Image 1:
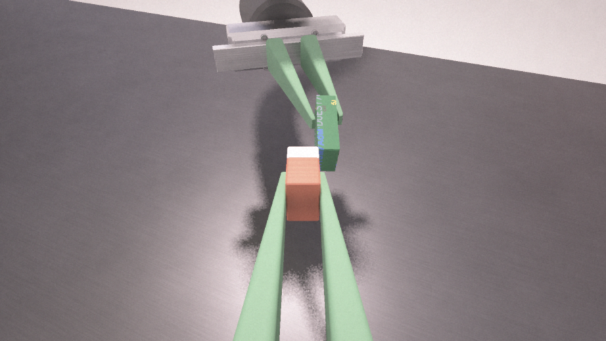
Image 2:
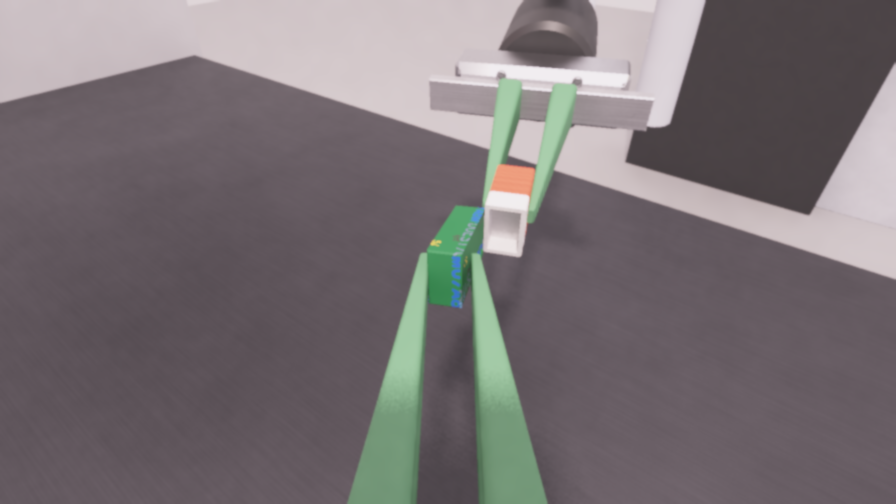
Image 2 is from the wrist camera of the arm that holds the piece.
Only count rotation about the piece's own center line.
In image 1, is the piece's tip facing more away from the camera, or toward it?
toward
